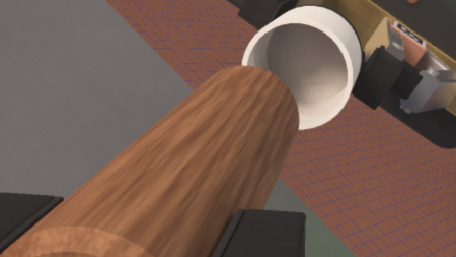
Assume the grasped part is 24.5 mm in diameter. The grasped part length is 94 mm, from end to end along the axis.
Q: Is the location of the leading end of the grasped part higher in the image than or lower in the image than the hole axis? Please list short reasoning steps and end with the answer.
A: Tip at [248, 115], hole at [296, 75]
Gap along the axis ≈ 29.0 mm
Pushed straight in, it lands at [272, 88]
Its miss has a component of 14.0 px down in the image
Scale that way ≈ 3.67 px/mm
Offset = 14.0 / 3.67 = 3.8 mm
Final answer: lower
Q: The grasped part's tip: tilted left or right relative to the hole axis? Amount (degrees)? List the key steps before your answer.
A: Tip at [248, 115]
50 mm back along its center line: [190, 192]
If it were straight, that would be at [179, 192]
The difference has a component of 10.3 px right
At about 5.83 px/mm, that's 10.3 / 5.83 = 1.8 mm
Its back end leans asin(1.8 / 50) = 2° that way, so its tip points left
Final answer: left, 2°
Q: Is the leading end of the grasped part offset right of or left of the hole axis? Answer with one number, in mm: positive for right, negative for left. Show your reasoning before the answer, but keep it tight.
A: Tip at [248, 115], hole at [296, 75]
Gap along the axis ≈ 29.0 mm
Pushed straight in, it lands at [272, 88]
Its miss has a component of 24.4 px left
Scale that way ≈ 3.67 px/mm
Offset = 24.4 / 3.67 = 6.6 mm
Final answer: -6.6
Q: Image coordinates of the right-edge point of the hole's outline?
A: [347, 76]
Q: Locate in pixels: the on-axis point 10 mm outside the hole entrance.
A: [290, 83]
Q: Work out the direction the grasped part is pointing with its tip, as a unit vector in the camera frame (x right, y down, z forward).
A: [0.06, -0.32, 0.94]
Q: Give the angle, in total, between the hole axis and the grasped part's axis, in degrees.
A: 2°
